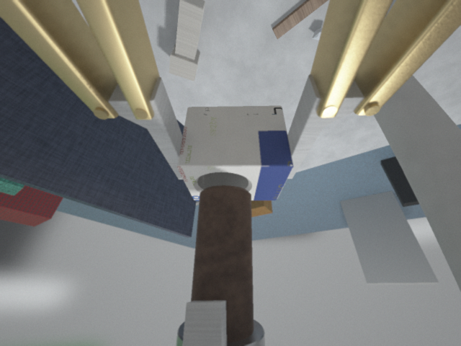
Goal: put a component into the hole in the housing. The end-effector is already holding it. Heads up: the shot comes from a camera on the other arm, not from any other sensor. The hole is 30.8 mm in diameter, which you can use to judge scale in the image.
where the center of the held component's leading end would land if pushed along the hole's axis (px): [225, 188]
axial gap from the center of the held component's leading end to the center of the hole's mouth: 2.6 mm
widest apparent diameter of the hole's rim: 52 px
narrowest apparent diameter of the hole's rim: 23 px
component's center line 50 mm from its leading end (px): [222, 288]
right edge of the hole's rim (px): [248, 187]
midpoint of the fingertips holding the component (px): [222, 296]

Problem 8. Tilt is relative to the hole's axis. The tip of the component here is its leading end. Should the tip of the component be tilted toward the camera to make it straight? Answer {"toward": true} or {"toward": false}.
{"toward": false}

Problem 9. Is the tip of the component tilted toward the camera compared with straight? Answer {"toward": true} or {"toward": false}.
{"toward": true}
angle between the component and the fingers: 9.5 degrees
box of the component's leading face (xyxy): [203, 185, 247, 197]
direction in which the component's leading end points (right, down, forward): [0.02, -0.93, 0.36]
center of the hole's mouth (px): [223, 186]
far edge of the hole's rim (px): [222, 196]
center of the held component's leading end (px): [225, 191]
